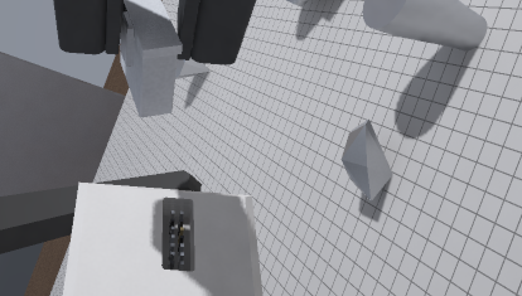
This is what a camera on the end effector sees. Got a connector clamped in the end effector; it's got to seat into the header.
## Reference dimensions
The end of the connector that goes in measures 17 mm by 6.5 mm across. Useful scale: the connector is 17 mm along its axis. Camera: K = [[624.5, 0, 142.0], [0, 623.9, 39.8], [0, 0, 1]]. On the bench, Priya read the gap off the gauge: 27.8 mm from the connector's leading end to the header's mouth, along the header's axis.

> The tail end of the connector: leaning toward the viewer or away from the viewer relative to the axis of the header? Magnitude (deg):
1.8° away
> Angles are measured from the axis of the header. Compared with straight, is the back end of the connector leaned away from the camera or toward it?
Away from the camera
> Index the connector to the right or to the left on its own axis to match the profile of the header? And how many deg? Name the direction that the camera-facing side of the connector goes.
16.7° left
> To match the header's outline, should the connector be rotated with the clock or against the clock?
with
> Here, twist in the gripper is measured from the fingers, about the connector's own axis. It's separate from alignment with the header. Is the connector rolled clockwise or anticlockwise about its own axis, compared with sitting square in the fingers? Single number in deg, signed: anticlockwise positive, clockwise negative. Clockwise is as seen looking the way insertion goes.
16.6
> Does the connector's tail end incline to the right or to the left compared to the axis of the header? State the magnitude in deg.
2.0° left
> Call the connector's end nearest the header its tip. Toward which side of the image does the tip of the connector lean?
Right
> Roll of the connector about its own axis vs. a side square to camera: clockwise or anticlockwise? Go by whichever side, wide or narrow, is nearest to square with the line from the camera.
anticlockwise
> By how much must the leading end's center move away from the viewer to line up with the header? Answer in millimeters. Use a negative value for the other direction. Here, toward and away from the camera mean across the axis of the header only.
-13.6
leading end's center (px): (145, 86)
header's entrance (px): (178, 232)
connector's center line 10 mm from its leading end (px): (147, 47)
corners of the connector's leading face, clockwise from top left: (119, 61), (149, 57), (172, 113), (139, 119)
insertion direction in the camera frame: [-0.07, 0.76, 0.65]
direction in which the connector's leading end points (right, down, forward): [-0.04, 0.78, 0.62]
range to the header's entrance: 13.8 cm
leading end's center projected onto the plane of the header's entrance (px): (136, 172)
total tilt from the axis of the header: 2.7°
